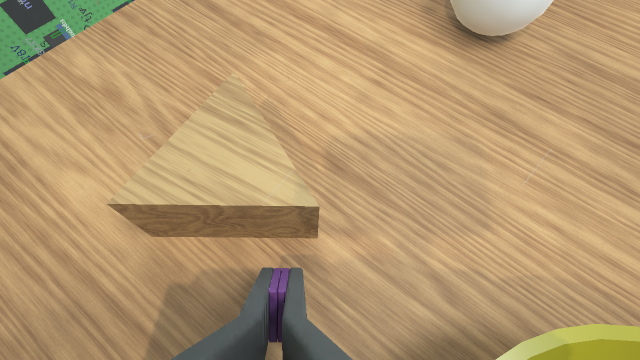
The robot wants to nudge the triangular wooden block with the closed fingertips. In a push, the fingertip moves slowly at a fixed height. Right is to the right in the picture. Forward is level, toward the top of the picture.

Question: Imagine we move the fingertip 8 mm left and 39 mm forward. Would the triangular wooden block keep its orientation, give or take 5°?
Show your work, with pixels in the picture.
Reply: The push goes from (282, 290) to (267, 188).
In the picture, it goes mostly up.
The center of mass is at (231, 176). Projected to the push's height, it's at (233, 180).
The push's line passes right of the center of mass.
Pushing up, right of the center of mass, turns it counterclockwise.
Answer: No

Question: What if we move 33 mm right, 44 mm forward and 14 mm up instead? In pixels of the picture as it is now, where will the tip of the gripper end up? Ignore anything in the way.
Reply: (374, 158)

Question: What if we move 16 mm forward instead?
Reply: (284, 244)

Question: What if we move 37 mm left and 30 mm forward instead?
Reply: (189, 207)

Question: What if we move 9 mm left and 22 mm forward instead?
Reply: (260, 229)

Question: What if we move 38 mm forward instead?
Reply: (287, 190)
